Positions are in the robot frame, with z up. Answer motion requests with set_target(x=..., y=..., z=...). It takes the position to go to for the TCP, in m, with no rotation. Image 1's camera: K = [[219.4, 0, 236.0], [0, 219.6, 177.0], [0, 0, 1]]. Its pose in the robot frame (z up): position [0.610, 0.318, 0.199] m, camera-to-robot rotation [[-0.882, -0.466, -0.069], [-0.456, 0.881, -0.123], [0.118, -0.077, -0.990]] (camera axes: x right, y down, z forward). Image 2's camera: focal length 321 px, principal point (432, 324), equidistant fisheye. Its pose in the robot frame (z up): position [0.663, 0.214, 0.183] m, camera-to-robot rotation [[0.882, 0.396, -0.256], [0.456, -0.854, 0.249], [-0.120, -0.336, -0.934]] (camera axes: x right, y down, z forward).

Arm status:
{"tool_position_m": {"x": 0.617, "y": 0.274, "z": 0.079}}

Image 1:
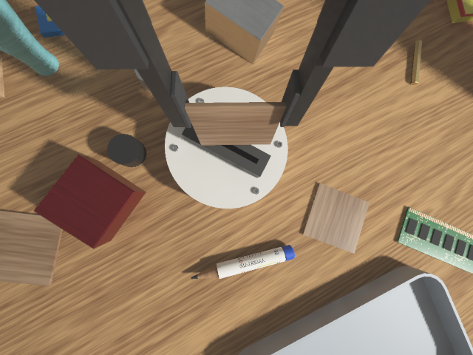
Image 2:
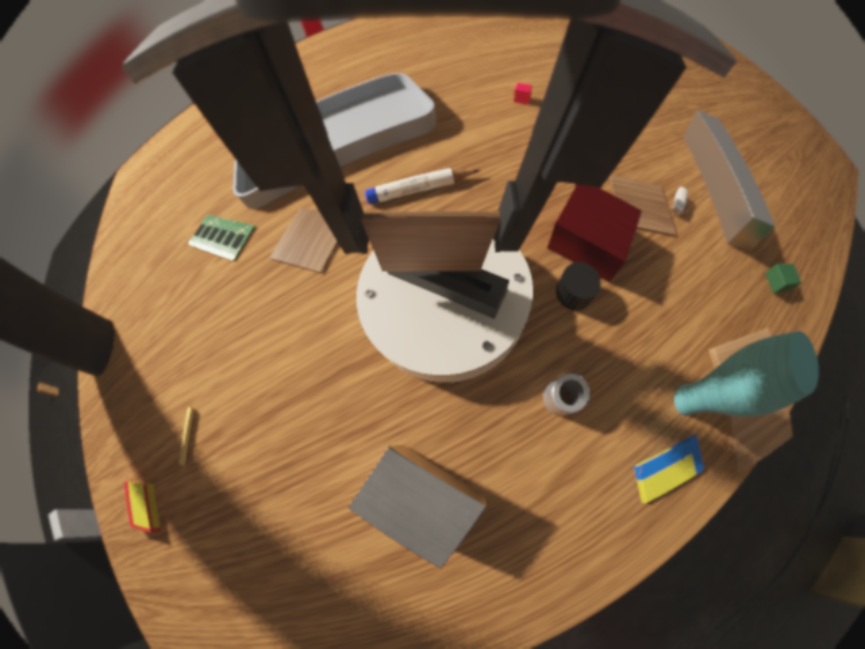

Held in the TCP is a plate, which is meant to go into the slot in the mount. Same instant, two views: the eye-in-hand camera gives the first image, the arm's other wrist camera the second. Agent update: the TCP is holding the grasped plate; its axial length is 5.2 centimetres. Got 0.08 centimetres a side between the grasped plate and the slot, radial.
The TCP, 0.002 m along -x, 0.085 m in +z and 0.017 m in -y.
set_target(x=0.615, y=0.257, z=0.164)
